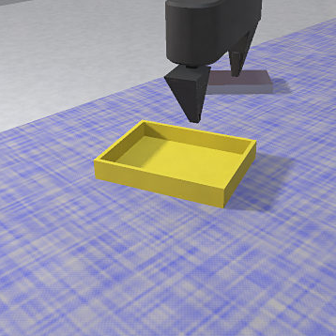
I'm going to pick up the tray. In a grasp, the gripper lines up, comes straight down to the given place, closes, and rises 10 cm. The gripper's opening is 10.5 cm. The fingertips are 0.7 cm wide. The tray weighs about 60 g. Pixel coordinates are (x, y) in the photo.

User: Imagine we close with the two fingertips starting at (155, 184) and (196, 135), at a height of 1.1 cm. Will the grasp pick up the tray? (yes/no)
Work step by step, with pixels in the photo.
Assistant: Way in: clear.
The fingers overlap it by 0.9 cm from their tips.
Width at the pads: 9.6 cm
Once gripped, the pads press on it head-on.
Weight: about 60 g
Center of mass: (177, 162), 1.2 cm horizontally from the middle of where it's gripped
The pads can hold that.
Answer: yes
